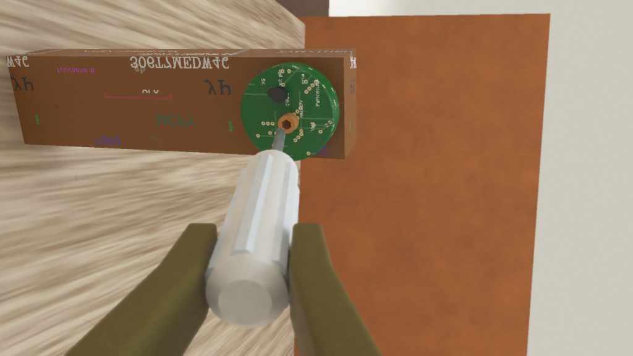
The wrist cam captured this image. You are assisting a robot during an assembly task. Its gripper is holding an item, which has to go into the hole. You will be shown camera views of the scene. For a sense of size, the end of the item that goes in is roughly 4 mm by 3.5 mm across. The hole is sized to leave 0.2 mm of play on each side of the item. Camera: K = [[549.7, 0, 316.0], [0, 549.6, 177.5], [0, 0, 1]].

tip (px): [280, 132]
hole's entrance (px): [286, 124]
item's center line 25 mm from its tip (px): [276, 153]
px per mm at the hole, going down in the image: 2.3
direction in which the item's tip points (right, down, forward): [0.00, -0.36, 0.93]
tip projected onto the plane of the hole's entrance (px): [295, 120]
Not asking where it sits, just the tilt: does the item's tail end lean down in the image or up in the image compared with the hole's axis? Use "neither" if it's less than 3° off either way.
neither
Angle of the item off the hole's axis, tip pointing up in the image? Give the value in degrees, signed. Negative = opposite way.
1
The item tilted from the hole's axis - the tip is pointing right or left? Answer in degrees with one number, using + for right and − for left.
-14
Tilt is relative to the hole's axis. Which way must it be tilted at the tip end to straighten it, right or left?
right
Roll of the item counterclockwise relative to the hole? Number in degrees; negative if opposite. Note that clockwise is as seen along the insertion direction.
-2
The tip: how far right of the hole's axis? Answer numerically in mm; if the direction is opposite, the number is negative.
3.8
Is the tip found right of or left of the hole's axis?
right
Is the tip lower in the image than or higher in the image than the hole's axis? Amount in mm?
2.2 mm higher
